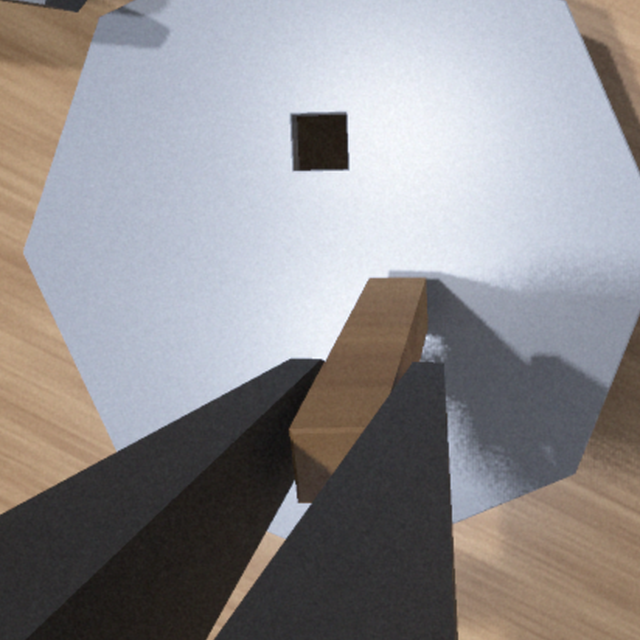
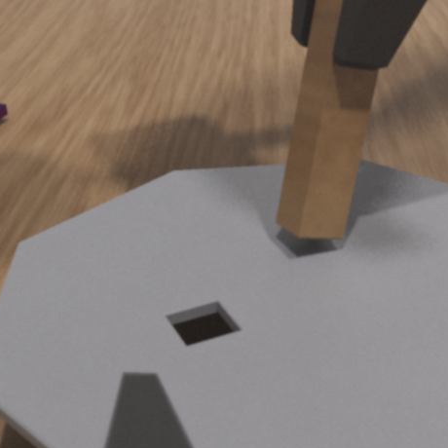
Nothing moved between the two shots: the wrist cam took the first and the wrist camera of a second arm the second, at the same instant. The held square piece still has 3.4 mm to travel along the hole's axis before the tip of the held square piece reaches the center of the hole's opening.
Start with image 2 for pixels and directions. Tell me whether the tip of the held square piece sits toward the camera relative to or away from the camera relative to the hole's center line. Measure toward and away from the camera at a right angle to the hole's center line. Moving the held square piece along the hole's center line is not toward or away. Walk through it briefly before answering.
Image 2: tip at [308, 232], hole at [202, 321]
Image 1: tip at [399, 302], hole at [319, 141]
Let g be the gap along the axis, d the offset away from image 2's camera, and s the offset to the right in image 2
s ≈ 20.7 mm
In image 2 it looks 17.3 mm out along the axis: 0.82 g + 0.57 d - 0.05 s = 17.3
In image 1 it looks -20.3 mm out along the axis: 0.38 g - 0.91 d + 0.15 s = -20.3
Solving: g = 3.5 mm, d = 27.2 mm
=> Away

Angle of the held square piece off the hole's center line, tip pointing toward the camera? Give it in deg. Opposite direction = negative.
14

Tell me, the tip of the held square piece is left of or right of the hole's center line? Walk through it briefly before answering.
Tip at [308, 232], hole at [202, 321]
Gap along the axis ≈ 3.4 mm
Pushed straight in, it lands at [307, 246]
Its miss has a component of 106.0 px right
Scale that way ≈ 5.12 px/mm
Offset = 106.0 / 5.12 = 20.7 mm
=> Right

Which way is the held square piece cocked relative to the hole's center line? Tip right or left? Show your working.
Tip at [308, 232]
30 mm back along its center line: [337, 85]
If it were straight, that would be at [311, 91]
The difference has a component of 28.9 px right
At about 5.33 px/mm, that's 28.9 / 5.33 = 5.4 mm
Its tail end leans asin(5.4 / 30) = 10° that way, so its tip points left
=> Left
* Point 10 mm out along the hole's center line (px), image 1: [297, 135]
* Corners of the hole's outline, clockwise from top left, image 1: [290, 113], [346, 112], [348, 169], [293, 170]
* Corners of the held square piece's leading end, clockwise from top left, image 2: [277, 224], [317, 226], [339, 239], [298, 238]
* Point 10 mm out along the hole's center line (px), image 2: [199, 275]
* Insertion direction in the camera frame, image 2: [0.08, 0.85, 0.52]
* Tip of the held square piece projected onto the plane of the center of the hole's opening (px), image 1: [404, 300]
